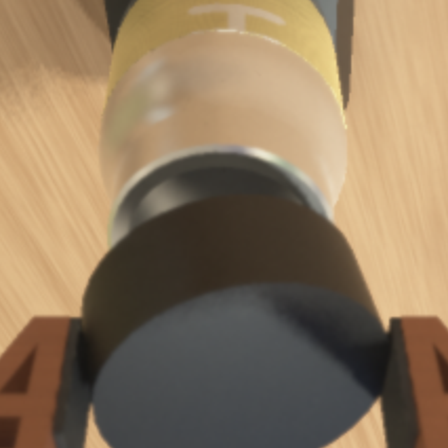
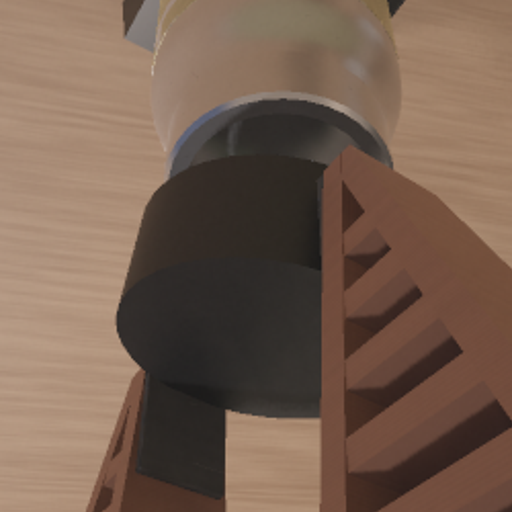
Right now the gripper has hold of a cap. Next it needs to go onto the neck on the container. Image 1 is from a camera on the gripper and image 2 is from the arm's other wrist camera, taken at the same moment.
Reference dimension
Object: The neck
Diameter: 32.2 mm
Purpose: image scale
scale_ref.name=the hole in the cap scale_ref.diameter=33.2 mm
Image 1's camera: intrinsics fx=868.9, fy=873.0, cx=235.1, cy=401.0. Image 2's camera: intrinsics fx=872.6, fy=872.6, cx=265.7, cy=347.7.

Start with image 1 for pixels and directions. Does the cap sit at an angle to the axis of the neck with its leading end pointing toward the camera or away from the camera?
toward

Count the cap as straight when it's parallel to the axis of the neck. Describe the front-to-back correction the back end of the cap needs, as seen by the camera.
Leaning toward the camera

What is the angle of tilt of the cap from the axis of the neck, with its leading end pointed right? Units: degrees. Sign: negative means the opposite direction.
-11

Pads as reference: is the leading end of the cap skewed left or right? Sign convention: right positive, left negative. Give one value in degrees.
-11
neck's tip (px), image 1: [221, 247]
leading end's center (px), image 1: [221, 305]
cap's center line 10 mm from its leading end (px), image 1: [236, 363]
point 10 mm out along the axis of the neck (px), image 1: [220, 296]
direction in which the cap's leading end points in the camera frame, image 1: [-0.19, -0.78, 0.60]
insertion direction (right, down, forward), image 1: [0.00, -0.76, 0.65]
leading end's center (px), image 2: [280, 252]
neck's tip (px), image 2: [279, 192]
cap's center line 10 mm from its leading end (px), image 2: [269, 316]
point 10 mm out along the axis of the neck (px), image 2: [281, 243]
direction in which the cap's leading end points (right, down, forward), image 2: [0.14, -0.85, 0.51]
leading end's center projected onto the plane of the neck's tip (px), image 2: [278, 193]
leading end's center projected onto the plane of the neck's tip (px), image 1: [222, 247]

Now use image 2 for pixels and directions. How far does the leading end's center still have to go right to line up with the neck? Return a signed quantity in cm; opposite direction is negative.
0.02

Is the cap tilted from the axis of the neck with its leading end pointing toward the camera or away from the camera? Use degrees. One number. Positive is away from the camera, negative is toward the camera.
-7

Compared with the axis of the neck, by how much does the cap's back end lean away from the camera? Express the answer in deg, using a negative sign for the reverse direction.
7

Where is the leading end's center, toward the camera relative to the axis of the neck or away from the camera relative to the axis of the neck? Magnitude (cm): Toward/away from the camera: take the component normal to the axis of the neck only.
0.00 cm
